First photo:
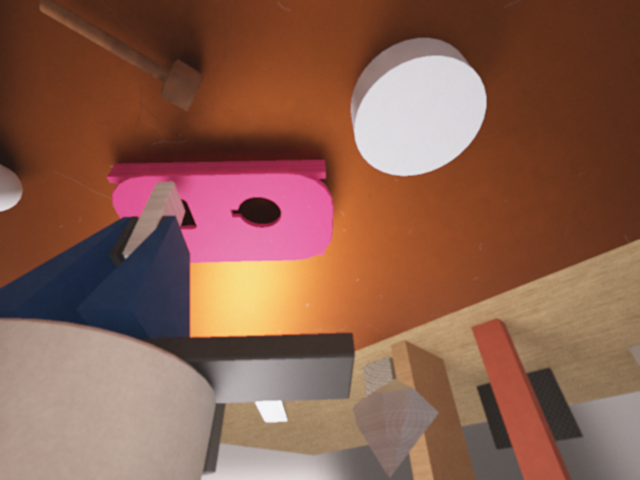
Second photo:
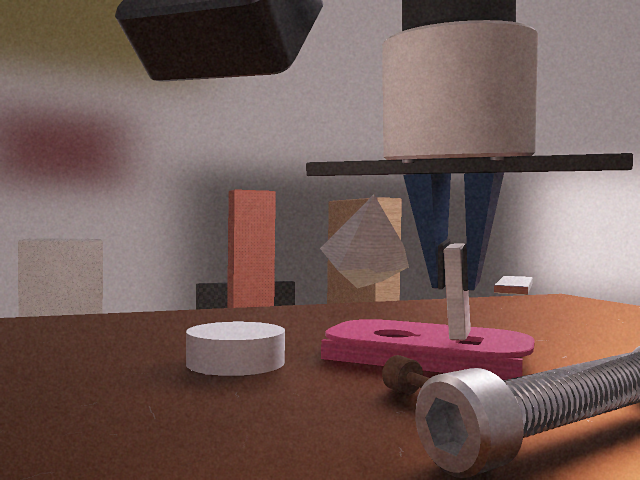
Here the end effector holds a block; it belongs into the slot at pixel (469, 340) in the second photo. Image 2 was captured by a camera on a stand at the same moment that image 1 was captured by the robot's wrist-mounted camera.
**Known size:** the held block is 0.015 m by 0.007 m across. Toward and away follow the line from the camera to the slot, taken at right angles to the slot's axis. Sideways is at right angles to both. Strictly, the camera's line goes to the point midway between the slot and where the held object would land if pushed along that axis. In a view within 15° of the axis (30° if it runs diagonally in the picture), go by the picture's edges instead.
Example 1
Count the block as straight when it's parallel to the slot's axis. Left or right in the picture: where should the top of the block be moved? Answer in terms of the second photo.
Right
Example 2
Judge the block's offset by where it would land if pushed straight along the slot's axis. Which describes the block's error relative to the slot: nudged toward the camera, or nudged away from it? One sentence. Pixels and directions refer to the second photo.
It's nudged toward the camera.
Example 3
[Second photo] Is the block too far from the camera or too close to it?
Too close to the camera, by 14 mm.
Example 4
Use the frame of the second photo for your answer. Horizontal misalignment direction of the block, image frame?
left
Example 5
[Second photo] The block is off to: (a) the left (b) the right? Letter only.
a
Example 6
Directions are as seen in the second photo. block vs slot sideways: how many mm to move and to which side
4 mm, right
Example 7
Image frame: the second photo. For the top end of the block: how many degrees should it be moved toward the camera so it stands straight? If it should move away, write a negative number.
-5°
